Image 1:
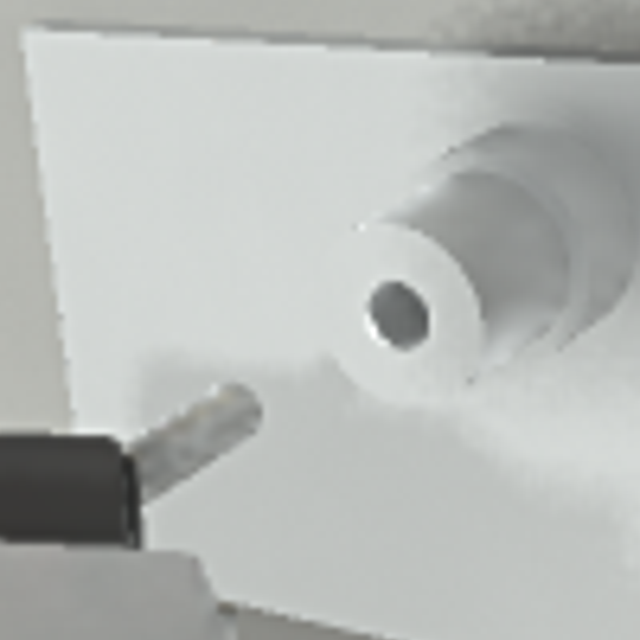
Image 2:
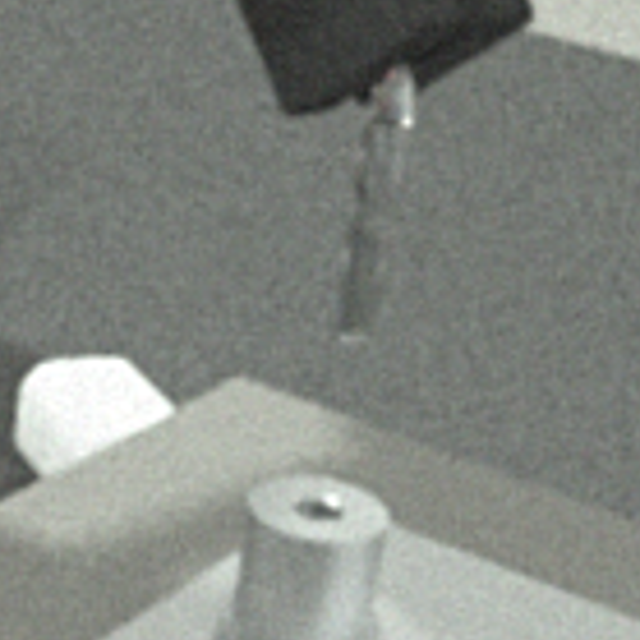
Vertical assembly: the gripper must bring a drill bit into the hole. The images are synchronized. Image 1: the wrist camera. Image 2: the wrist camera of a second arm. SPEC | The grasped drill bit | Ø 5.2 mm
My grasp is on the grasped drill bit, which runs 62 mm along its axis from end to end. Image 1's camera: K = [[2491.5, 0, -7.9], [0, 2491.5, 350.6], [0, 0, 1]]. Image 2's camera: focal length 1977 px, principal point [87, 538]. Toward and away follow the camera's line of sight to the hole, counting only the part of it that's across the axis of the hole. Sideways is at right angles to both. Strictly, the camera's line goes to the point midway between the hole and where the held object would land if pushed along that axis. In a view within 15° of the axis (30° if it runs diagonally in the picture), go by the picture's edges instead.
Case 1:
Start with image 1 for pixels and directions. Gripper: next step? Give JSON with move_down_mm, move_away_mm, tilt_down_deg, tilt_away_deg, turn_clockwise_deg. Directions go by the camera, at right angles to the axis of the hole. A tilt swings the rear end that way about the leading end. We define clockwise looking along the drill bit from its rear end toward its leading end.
{"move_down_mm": 0.4, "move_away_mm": -0.2, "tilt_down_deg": 0, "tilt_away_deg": 0, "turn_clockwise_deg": 0}
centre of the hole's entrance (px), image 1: [396, 316]
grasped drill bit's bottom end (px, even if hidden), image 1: [241, 407]
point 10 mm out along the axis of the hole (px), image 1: [337, 352]
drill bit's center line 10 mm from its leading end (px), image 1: [173, 450]
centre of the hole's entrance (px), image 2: [318, 508]
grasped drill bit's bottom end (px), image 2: [351, 334]
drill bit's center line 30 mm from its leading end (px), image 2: [392, 96]
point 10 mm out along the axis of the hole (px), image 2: [330, 439]
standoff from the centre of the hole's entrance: 24.6 mm
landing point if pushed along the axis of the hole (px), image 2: [320, 509]
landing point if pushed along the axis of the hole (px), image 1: [393, 313]
